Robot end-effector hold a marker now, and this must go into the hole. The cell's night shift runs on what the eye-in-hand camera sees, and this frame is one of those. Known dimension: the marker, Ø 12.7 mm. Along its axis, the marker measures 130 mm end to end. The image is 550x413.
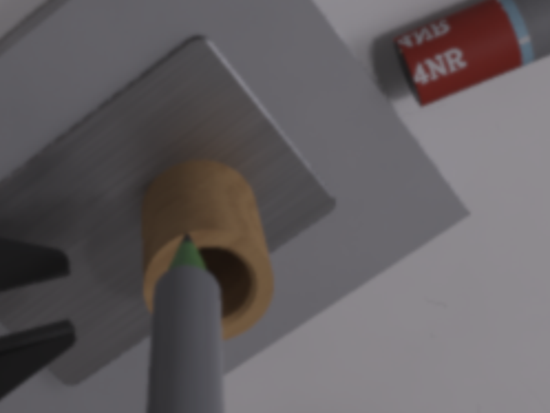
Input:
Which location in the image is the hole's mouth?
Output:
[208, 287]
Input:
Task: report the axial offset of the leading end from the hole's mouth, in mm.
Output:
8.3 mm
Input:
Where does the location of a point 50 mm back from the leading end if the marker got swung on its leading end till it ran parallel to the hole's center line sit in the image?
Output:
[202, 375]
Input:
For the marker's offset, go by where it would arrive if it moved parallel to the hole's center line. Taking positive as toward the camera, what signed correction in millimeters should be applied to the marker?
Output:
-17.9 mm
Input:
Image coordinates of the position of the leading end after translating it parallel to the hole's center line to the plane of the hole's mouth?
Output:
[185, 218]
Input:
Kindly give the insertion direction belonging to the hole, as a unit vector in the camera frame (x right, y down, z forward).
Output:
[-0.03, -0.47, 0.88]
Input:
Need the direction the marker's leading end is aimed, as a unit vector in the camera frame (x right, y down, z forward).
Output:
[0.03, -0.46, 0.89]
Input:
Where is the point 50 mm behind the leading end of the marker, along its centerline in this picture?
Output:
[185, 374]
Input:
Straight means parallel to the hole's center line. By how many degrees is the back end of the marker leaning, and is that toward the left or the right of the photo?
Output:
3°, toward the left.
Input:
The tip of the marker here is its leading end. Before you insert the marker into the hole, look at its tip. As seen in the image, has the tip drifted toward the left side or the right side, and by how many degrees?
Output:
The right side, 3 degrees
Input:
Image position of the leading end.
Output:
[187, 236]
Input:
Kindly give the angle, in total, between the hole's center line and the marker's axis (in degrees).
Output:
3°
